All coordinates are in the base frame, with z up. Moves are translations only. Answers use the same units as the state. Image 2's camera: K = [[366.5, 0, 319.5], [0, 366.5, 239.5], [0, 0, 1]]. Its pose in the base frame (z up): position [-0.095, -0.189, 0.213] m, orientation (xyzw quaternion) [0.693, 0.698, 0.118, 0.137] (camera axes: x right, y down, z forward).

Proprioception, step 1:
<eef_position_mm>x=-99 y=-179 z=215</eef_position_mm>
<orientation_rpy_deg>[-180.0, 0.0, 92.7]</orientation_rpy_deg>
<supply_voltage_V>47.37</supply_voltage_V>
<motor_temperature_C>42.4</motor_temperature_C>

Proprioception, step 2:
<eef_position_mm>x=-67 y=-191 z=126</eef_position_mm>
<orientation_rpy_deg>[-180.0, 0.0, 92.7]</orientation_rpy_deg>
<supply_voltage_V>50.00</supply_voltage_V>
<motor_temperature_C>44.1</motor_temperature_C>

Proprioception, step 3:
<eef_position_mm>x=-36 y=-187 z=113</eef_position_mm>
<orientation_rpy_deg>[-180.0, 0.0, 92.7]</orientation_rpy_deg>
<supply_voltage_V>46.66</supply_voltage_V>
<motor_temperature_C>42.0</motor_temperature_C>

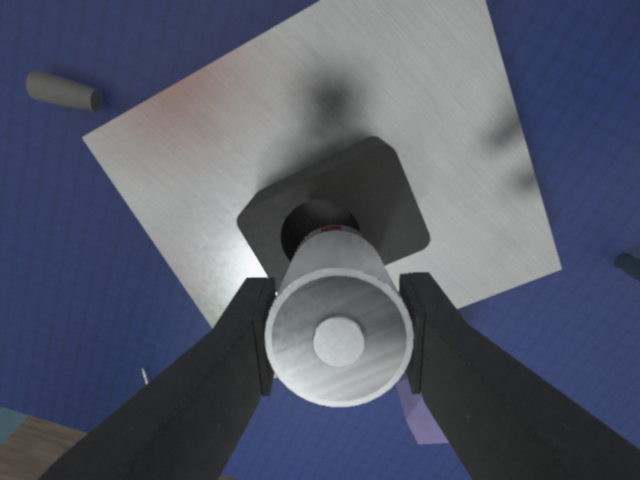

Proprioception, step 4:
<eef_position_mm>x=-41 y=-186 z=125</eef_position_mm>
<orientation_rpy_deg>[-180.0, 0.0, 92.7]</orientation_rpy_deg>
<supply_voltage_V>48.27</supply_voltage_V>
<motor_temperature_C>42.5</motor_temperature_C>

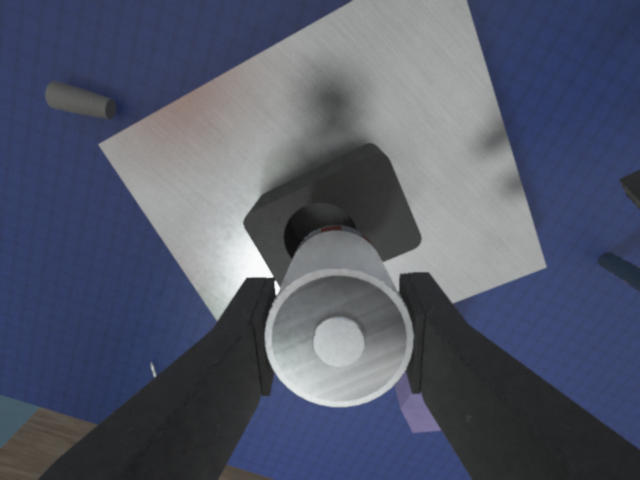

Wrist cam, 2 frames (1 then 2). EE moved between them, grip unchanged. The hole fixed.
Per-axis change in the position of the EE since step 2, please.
x=26 y=5 z=-1

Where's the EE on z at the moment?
125 mm

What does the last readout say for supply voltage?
48.27 V
